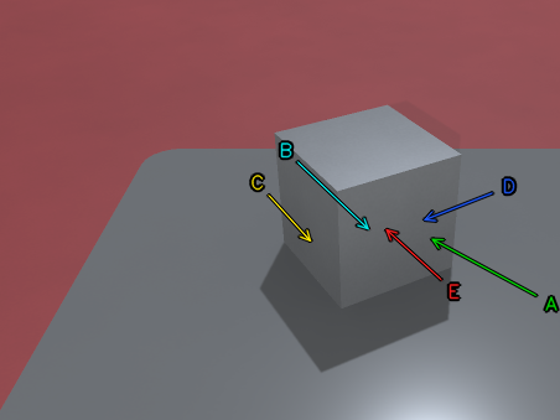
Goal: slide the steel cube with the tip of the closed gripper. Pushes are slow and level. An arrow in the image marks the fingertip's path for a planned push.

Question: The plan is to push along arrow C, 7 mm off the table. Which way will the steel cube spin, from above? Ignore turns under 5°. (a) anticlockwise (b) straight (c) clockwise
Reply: a
